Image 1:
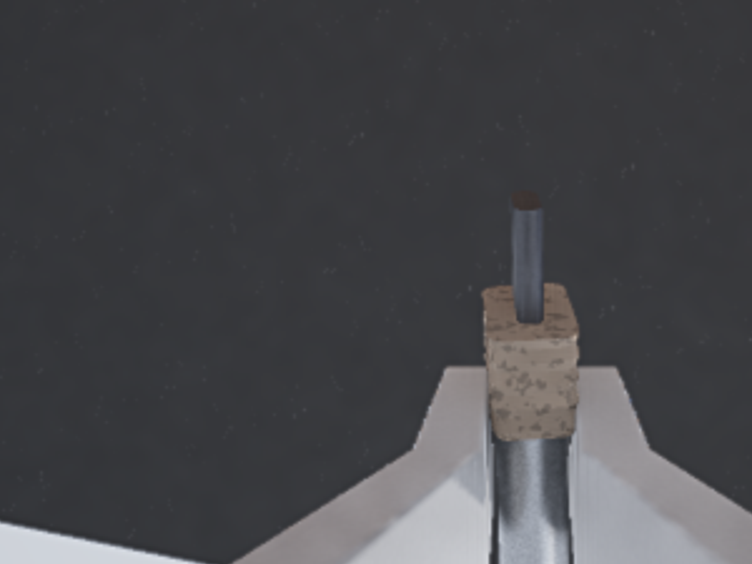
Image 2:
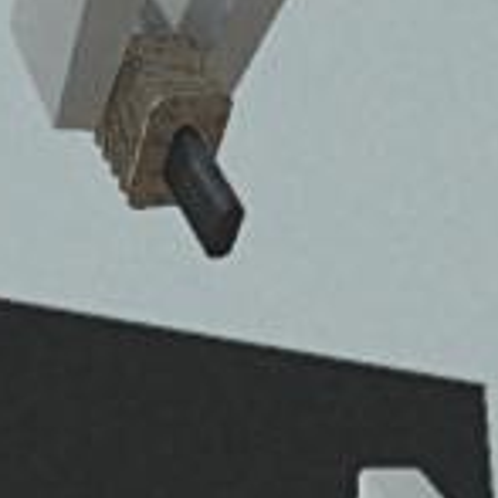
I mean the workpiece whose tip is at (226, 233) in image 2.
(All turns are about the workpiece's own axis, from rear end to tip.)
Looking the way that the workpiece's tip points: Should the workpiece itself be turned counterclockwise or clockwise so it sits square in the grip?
counterclockwise

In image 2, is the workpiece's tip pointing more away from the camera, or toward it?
toward
